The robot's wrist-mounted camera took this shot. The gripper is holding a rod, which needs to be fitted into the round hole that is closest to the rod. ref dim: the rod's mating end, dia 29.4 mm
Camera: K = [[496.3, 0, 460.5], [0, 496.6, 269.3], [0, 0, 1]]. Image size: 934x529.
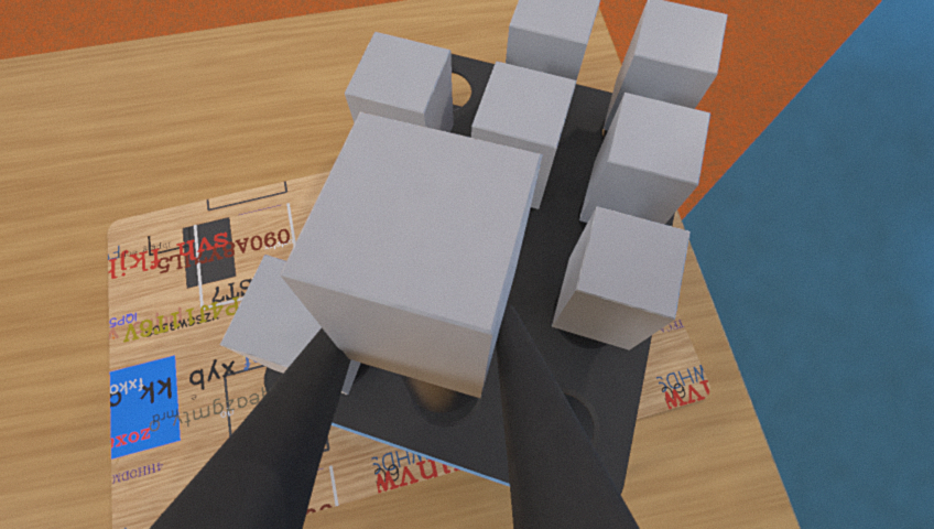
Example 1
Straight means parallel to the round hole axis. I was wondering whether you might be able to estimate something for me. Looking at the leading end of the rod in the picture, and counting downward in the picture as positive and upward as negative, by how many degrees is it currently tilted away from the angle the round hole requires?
+4°
